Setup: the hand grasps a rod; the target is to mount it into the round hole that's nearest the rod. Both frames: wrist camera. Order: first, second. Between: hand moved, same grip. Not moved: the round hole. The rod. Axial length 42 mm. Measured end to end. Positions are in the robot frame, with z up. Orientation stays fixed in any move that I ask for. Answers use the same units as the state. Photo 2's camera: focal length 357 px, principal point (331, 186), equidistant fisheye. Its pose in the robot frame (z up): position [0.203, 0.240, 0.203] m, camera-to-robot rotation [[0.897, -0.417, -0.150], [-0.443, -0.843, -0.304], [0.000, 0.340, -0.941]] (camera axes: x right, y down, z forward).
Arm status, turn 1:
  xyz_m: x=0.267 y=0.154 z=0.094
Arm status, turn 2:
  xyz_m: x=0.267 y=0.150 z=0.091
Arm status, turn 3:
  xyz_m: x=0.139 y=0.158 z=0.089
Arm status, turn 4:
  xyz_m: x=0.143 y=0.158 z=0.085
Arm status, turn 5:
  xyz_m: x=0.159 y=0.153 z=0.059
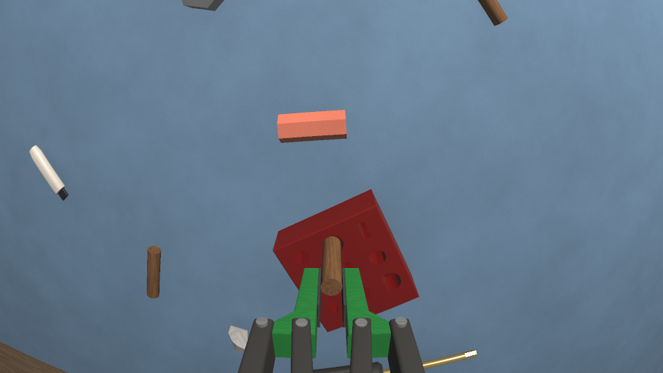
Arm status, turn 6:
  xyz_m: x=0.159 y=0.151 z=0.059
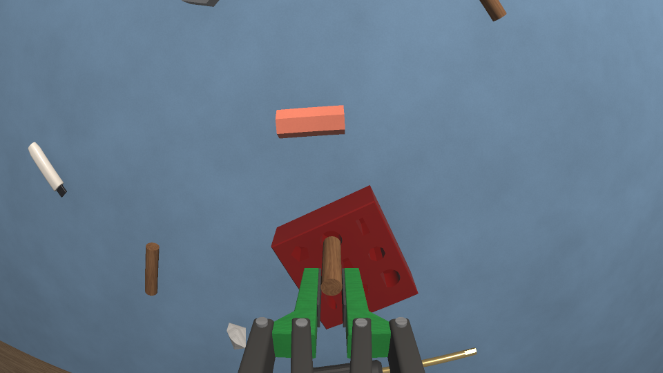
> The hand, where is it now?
x=0.159 y=0.151 z=0.059
